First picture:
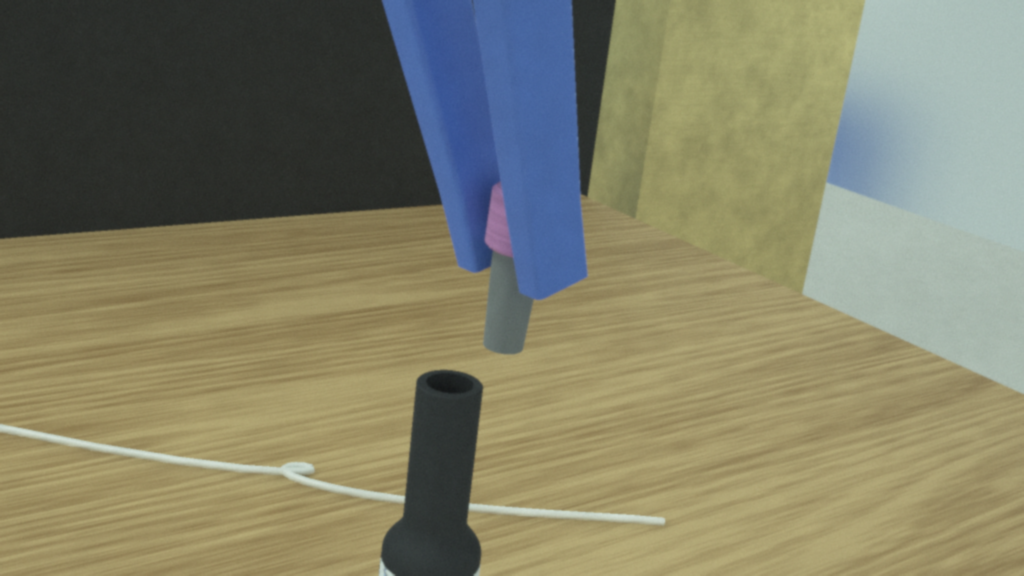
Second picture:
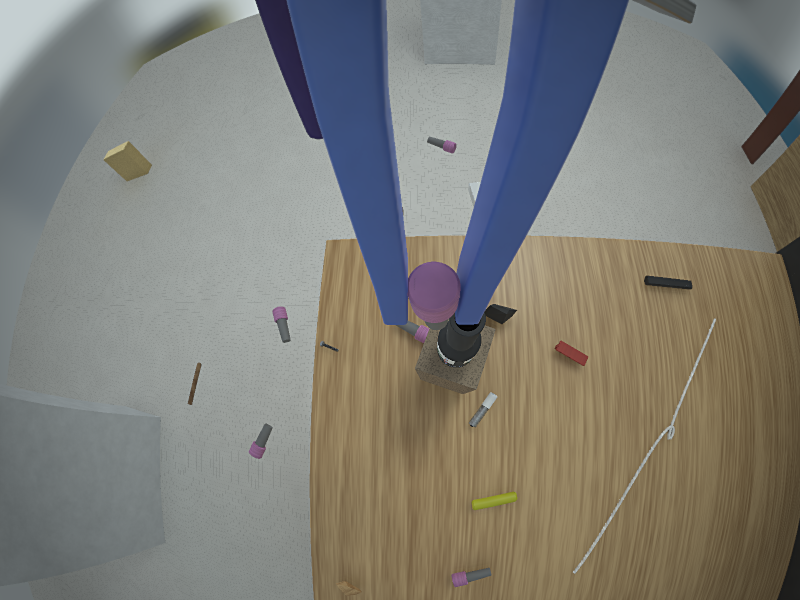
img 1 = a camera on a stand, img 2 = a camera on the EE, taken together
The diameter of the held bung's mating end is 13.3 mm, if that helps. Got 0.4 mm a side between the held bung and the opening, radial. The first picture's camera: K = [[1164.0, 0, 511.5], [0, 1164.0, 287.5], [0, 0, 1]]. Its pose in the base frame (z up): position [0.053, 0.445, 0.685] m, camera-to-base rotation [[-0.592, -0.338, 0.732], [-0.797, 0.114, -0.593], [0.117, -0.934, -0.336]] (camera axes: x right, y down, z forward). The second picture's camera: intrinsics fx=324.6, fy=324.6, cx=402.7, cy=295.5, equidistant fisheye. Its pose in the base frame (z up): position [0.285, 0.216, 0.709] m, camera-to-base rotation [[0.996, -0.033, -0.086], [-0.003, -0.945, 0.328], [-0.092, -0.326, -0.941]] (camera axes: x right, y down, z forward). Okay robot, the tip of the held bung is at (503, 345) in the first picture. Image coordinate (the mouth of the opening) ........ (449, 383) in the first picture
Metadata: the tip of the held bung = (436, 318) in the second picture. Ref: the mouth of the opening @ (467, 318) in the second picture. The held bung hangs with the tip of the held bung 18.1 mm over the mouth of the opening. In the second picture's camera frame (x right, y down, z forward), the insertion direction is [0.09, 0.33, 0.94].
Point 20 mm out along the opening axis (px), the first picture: (456, 320)
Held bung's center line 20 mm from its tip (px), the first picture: (513, 279)
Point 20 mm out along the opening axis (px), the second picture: (471, 307)
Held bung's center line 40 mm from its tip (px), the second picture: (433, 291)
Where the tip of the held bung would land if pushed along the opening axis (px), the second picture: (436, 327)
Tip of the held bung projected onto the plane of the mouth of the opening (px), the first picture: (495, 404)

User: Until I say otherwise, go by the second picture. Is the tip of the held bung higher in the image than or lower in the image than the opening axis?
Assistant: Lower

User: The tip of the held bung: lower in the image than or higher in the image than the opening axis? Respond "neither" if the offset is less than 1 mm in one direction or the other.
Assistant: Lower

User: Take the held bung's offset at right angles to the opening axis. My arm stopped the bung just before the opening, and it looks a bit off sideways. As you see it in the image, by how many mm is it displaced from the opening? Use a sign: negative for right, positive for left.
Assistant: +17 mm

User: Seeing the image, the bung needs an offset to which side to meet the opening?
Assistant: The right

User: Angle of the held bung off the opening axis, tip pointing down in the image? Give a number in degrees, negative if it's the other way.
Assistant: -1

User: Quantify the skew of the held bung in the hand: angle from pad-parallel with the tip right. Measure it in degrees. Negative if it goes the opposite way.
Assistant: 7

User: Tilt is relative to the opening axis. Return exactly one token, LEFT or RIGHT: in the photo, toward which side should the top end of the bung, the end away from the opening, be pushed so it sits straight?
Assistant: RIGHT

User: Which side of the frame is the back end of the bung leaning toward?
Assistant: Left

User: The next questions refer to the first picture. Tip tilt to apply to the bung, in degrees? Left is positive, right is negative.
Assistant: -2°

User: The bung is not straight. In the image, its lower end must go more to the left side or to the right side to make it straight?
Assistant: right
